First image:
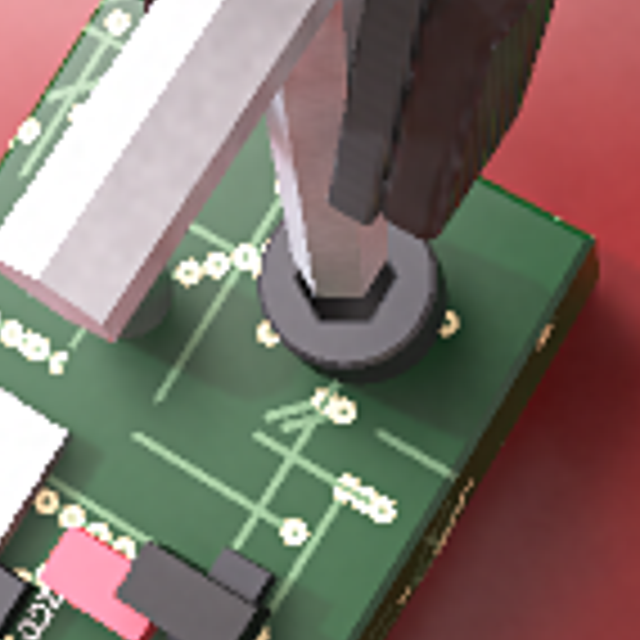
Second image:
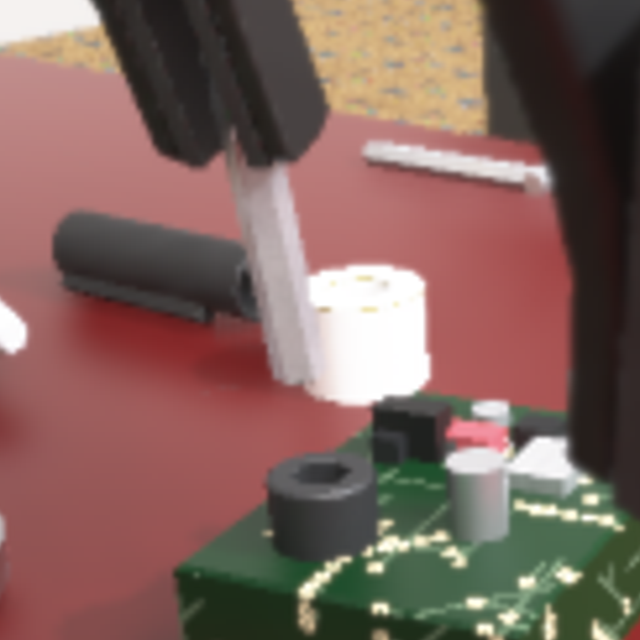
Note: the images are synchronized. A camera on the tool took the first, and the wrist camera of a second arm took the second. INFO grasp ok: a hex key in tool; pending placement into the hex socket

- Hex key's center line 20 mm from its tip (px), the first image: [329, 157]
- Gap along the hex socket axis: 11.1 mm
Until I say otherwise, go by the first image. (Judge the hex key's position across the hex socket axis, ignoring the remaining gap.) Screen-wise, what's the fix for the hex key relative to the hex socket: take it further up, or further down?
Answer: Take it further up on the screen.
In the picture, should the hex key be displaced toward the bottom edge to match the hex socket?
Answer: No
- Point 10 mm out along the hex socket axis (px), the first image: [323, 247]
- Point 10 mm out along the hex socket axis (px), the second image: [313, 388]
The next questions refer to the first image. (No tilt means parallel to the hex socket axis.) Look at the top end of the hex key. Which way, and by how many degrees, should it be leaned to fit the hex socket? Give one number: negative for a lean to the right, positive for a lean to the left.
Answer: +7°
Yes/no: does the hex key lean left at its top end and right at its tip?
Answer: no
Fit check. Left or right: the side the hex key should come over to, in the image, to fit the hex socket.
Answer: Left
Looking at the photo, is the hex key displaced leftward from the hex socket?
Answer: No
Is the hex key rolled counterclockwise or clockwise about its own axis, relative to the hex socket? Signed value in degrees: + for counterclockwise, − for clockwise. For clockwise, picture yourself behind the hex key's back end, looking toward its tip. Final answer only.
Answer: 0
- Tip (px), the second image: [301, 375]
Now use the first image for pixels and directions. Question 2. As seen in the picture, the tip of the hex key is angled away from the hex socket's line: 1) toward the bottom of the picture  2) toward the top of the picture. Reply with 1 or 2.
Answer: 1
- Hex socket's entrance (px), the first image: [345, 277]
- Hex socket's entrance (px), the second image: [320, 472]
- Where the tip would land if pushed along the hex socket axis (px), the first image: [363, 291]
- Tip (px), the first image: [340, 257]
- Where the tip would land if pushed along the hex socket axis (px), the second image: [309, 469]
